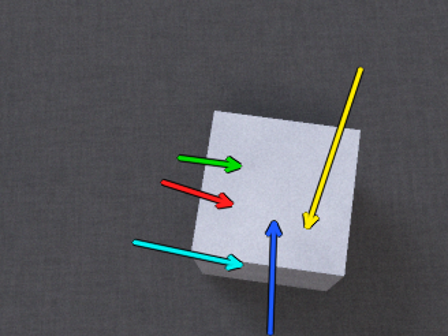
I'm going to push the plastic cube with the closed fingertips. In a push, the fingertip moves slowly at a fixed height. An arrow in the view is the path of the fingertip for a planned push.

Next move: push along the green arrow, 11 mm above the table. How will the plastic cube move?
It slides, and turns clockwise by about 10° (seen from above).

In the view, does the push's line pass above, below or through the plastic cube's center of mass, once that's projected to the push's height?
Above it

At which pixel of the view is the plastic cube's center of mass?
(274, 208)

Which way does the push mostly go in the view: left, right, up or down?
right

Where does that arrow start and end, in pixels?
From (179, 157) to (238, 165)
